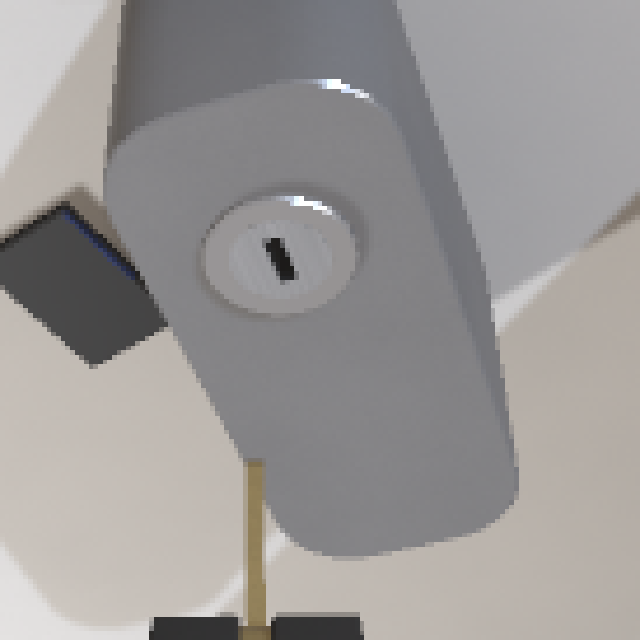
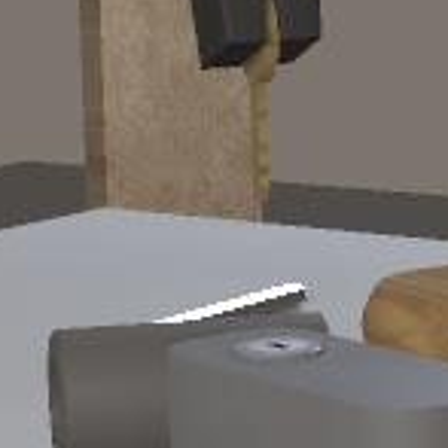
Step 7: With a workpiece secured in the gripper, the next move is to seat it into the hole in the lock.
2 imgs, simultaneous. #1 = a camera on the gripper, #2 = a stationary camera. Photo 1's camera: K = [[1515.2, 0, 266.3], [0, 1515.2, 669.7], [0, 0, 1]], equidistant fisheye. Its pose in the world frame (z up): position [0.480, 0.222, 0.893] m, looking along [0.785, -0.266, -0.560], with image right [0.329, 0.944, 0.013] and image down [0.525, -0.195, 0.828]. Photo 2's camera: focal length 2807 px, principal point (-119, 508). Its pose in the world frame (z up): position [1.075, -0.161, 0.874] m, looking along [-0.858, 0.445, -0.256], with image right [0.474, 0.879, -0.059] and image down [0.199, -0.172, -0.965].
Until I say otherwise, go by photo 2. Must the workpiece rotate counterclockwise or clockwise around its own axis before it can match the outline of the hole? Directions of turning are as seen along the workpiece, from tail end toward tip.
counterclockwise
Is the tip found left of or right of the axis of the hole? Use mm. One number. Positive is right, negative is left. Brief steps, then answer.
Tip at (261, 200), hole at (277, 345)
Gap along the axis ≈ 31.8 mm
Pushed straight in, it lands at (265, 349)
Its miss has a component of 12.6 px left
Scale that way ≈ 4.76 px/mm
Offset = 12.6 / 4.76 = 2.6 mm
=> -2.6
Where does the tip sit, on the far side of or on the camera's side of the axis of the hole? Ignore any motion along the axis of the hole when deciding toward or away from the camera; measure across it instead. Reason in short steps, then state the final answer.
Photo 2: tip at (261, 200), hole at (277, 345)
Photo 1: tip at (254, 465), hole at (280, 259)
Let g be the gap along the axis, d the offset away from photo 2's camera, and s the offset to the right in photo 2
s ≈ -2.6 mm
In photo 2 it looks 30.4 mm out along the axis: 0.98 g + 0.21 d = 30.4
In photo 1 it looks 22.5 mm out along the axis: 0.65 g - 0.72 d + 0.24 s = 22.5
Solving: g = 31.8 mm, d = -3.4 mm
=> camera's side
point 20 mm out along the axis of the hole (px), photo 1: (284, 373)
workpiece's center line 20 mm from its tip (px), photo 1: (255, 611)
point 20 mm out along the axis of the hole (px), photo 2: (275, 252)
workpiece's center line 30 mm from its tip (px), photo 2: (258, 55)
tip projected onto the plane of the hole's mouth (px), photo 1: (252, 275)
